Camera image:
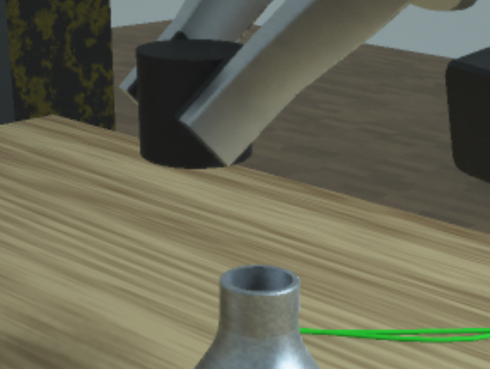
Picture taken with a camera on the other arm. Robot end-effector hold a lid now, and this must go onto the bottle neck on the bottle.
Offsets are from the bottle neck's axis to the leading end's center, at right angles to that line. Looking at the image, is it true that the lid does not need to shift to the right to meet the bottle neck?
No
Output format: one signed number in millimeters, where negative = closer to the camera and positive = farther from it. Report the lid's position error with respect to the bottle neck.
-9
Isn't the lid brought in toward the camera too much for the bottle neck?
Yes
